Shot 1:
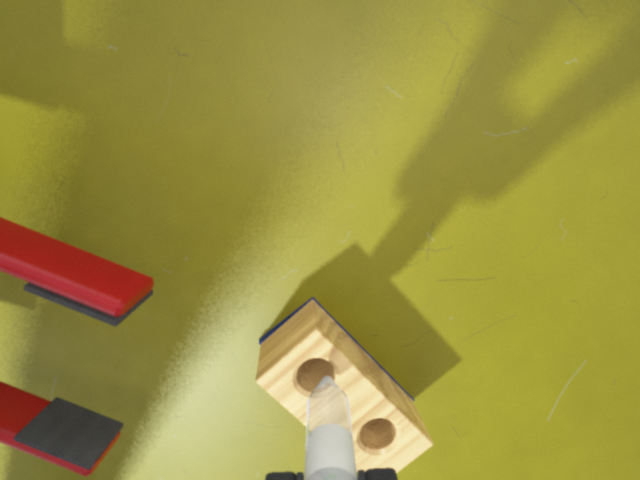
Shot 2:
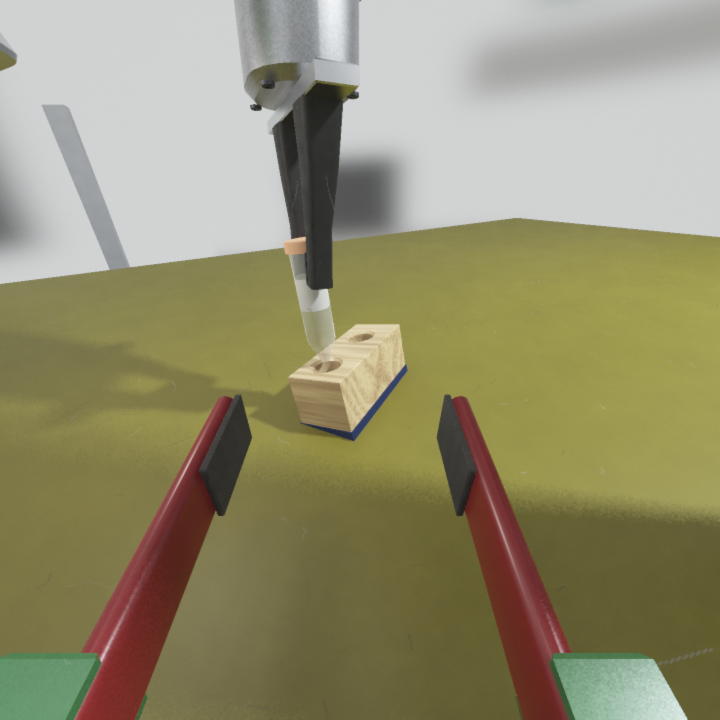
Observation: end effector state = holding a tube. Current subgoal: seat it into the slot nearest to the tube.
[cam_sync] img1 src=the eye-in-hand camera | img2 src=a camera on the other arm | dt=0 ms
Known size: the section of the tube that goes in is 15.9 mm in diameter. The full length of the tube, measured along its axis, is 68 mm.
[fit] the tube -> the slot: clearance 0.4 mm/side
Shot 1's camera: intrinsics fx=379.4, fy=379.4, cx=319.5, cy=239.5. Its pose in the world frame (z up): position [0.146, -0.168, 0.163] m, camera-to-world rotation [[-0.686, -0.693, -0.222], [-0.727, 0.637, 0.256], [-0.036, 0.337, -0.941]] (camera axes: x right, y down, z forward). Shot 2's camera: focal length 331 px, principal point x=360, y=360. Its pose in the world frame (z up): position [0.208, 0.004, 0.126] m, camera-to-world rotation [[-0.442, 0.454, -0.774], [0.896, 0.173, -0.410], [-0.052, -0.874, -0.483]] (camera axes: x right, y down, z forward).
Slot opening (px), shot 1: x=316, y=377
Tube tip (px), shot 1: x=327, y=379
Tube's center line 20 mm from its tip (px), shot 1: x=328, y=414
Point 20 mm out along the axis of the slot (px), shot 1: x=319, y=410
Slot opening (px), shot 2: x=326, y=364
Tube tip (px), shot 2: x=325, y=361
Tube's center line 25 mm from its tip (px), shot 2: x=318, y=321
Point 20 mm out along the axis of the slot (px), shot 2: x=317, y=332
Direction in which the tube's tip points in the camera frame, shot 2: [0.12, 0.88, 0.47]
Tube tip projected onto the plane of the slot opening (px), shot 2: x=325, y=361
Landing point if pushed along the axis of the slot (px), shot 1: x=327, y=379

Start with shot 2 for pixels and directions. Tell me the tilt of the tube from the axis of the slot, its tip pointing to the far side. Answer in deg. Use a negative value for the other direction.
4

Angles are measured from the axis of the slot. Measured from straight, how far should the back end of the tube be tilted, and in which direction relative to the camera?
4°, away from the camera

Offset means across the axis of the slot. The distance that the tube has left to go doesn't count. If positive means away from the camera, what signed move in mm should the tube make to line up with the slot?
-4.7 mm

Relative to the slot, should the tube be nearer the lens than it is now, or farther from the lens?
Nearer

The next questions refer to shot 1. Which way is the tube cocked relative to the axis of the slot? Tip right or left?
Right
